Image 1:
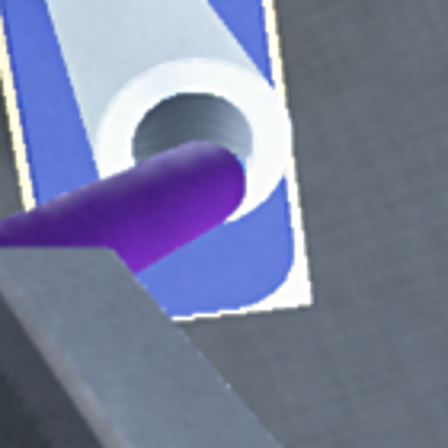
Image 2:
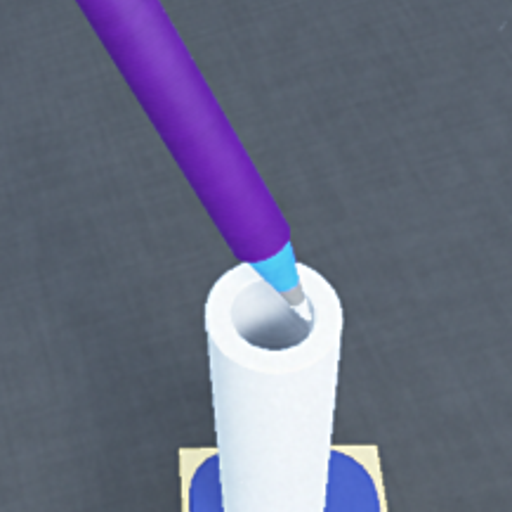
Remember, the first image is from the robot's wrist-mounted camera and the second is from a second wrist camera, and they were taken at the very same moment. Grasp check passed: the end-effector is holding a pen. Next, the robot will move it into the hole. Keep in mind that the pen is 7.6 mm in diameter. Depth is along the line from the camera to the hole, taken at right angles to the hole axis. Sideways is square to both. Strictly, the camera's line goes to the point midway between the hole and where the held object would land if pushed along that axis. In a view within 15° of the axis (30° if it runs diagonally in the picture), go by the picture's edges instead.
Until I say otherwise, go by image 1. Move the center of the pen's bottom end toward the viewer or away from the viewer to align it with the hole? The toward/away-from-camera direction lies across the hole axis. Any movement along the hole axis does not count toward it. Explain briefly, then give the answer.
Image 1: leading end at (245, 161), hole at (192, 146)
Image 2: leading end at (308, 318), hole at (272, 312)
Let g be the gap along the axis, d the offset away from image 1's camera, and s the offset to the right in image 1
s ≈ 3.5 mm
In image 1 it looks 3.3 mm out along the axis: 0.33 g + 0.94 d - 0.03 s = 3.3
In image 2 it looks -0.6 mm out along the axis: 0.49 g - 0.8 d + 0.35 s = -0.6
Solving: g = 1.4 mm, d = 3.1 mm
=> Toward
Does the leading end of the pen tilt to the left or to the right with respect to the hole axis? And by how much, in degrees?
Right, 16°
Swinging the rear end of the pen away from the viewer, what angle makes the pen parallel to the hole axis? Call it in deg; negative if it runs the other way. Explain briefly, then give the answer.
Leading end at (245, 161)
30 mm back along its center line: (151, 208)
If it were straight, that would be at (316, 279)
The difference has a component of 116.3 px toward the viewer
At about 11.91 px/mm, that's 116.3 / 11.91 = 9.8 mm
Its rear end leans asin(9.8 / 30) = 19° that way, so its leading end points away from the viewer
=> +19
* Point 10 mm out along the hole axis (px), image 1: (208, 178)
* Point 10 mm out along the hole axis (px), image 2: (272, 273)
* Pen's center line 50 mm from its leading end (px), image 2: (136, 32)
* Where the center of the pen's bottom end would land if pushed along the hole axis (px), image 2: (307, 323)
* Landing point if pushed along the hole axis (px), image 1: (243, 156)
